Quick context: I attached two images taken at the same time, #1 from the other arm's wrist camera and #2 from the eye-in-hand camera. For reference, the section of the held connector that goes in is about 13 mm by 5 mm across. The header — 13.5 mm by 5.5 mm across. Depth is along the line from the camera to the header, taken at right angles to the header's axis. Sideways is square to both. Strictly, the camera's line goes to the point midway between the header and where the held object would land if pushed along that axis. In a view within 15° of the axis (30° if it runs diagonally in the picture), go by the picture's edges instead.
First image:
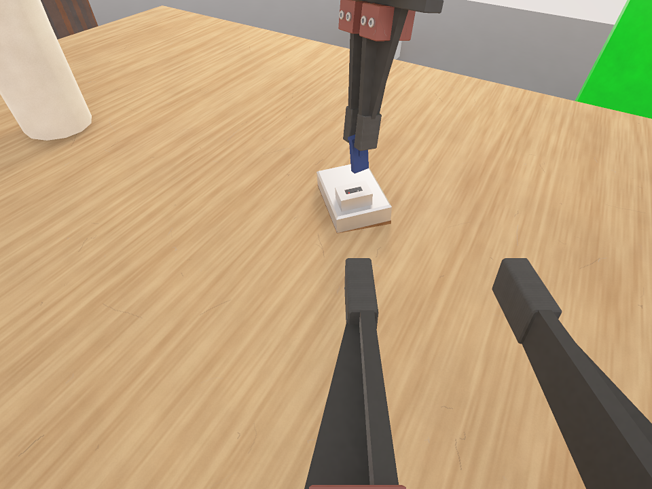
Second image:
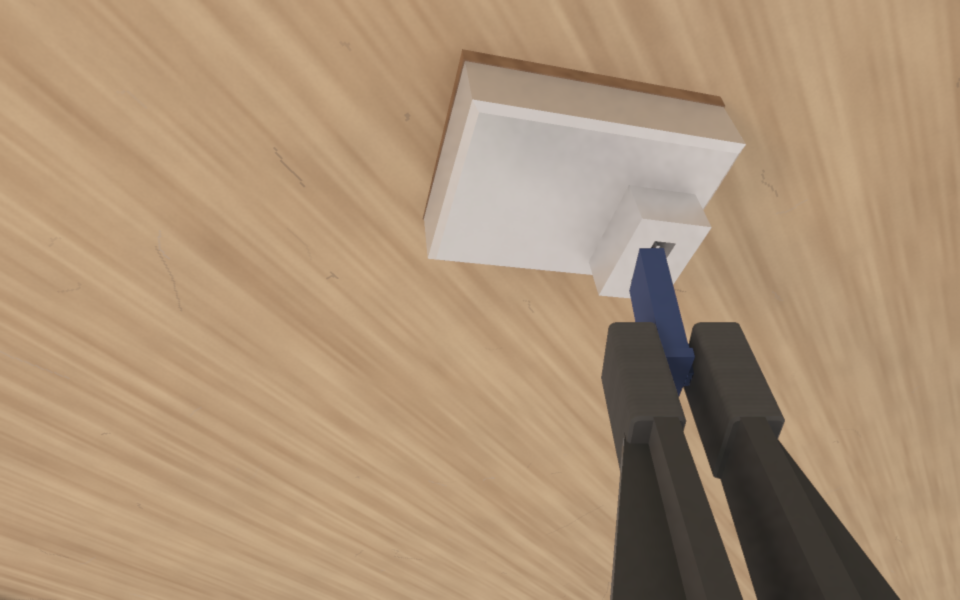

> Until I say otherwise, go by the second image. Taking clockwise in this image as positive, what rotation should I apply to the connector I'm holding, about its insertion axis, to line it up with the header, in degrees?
+15°
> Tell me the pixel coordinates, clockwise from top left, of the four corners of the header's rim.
x=654, y=240, x=676, y=243, x=651, y=283, x=630, y=281
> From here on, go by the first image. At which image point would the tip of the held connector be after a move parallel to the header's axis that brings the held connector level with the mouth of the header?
x=359, y=181
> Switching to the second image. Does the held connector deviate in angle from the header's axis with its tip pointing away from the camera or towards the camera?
away
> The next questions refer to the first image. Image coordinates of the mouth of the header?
x=353, y=190
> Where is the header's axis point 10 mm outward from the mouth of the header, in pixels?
x=353, y=180
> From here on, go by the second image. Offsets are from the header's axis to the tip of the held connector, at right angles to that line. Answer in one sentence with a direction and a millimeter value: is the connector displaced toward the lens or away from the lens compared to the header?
It is displaced 12.0 mm toward the lens.
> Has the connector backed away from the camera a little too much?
No
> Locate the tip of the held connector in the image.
x=645, y=268
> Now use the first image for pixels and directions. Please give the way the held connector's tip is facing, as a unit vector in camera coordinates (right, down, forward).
[0.10, 0.74, 0.67]
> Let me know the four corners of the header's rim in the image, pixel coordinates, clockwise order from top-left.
x=344, y=190, x=360, y=186, x=363, y=190, x=346, y=194
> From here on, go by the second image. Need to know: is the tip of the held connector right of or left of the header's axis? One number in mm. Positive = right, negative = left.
-1.9
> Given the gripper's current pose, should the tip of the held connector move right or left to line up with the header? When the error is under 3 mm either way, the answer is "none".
none
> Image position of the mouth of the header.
x=652, y=262
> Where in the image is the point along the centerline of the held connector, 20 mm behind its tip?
x=662, y=343
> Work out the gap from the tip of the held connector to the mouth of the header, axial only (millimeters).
10.9 mm
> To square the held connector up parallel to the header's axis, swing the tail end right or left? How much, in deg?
right, 6°
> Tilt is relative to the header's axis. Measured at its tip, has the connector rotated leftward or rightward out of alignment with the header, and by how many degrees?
Rightward, 6°
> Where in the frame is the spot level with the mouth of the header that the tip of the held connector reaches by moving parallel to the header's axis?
x=632, y=233
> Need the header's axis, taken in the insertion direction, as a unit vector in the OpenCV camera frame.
[-0.11, -0.75, 0.65]
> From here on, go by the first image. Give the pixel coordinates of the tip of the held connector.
x=360, y=170
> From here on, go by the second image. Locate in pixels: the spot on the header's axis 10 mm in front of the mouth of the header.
x=665, y=294
